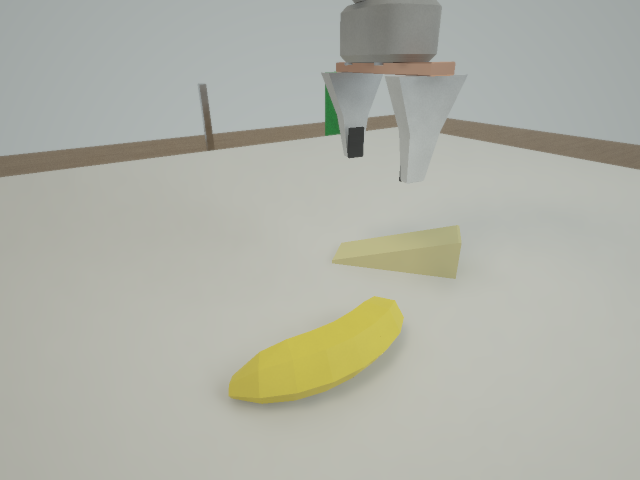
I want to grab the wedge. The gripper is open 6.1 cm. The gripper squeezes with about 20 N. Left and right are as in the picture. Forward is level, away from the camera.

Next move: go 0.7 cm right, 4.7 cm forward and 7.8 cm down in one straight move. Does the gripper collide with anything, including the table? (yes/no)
yes
